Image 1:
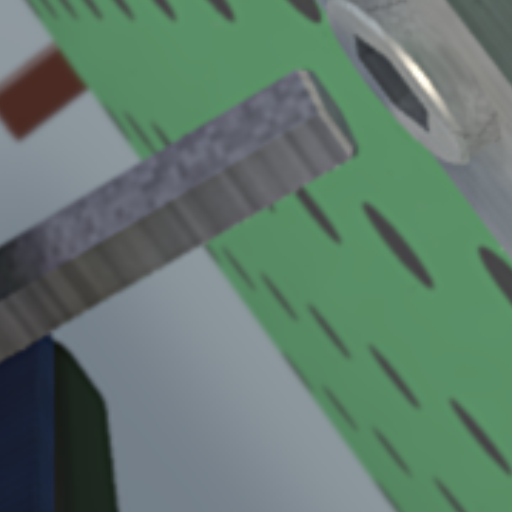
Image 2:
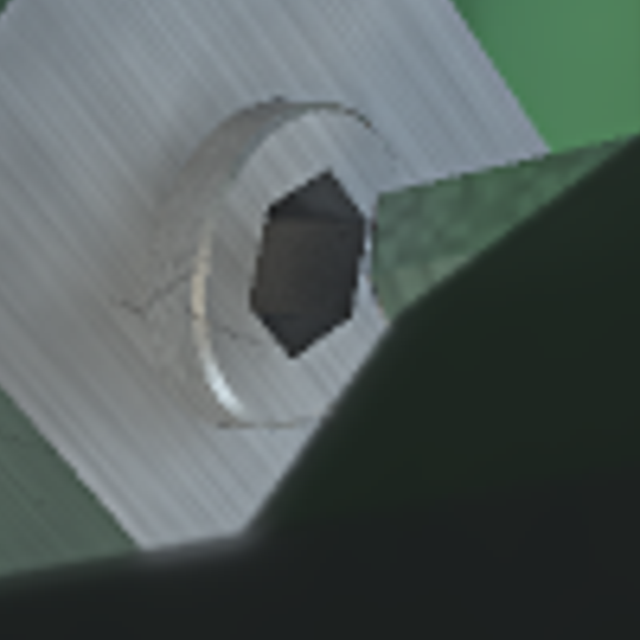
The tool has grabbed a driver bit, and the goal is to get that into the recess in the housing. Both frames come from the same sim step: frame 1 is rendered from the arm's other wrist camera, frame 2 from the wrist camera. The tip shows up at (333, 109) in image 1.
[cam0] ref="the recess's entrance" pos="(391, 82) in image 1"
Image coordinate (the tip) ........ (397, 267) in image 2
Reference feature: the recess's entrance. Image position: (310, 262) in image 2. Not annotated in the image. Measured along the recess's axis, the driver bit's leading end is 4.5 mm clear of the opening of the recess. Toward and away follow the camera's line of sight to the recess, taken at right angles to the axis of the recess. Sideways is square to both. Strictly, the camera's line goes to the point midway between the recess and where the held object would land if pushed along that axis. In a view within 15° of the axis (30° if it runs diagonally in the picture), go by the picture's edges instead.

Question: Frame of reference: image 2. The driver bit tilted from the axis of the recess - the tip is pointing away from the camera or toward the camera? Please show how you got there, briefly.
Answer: If it were straight, the driver bit would be seen about 51° from end-on
It's seen about 66° from end-on
Its rear end leans 66 - 51 = 15° away from the camera, so its tip points toward the camera
Answer: Toward
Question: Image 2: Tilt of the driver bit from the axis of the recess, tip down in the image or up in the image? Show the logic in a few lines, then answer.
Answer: Tip at (397, 267)
10 mm back along its center line: (592, 223)
If it were straight, that would be at (567, 274)
The difference has a component of 53.5 px up in the image
At about 22.91 px/mm, that's 53.5 / 22.91 = 2.3 mm
Its rear end leans asin(2.3 / 10) = 13° that way, so its tip points down in the image
Answer: Down
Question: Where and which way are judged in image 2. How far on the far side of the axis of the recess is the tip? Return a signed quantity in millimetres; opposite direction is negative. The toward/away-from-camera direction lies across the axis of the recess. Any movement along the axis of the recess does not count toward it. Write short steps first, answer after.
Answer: Image 2: tip at (397, 267), recess at (310, 262)
Image 1: tip at (333, 109), recess at (391, 82)
Let g be the gap along the axis, d the offset away from image 2's camera, and s the offset downward in image 2
s ≈ 0.1 mm
In image 2 it looks 4.1 mm out along the axis: 0.75 g + 0.66 d = 4.1
In image 1 it looks -1.0 mm across the axis (down is positive): -0.92 d - 0.38 s = -1.0
Solving: g = 4.5 mm, d = 1.0 mm
Answer: 1.0
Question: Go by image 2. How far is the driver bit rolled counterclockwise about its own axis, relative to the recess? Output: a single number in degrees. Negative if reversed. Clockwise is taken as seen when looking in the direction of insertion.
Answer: -17
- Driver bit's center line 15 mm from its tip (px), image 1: (158, 211)
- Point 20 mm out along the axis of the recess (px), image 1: (171, 255)
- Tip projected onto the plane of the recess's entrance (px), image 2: (325, 264)
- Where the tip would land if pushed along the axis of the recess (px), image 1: (380, 71)
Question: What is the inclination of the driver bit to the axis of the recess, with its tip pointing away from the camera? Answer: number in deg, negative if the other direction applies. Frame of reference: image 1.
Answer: -18
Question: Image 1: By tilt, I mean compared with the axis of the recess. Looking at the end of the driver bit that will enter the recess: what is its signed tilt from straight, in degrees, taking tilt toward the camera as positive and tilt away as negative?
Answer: 18°
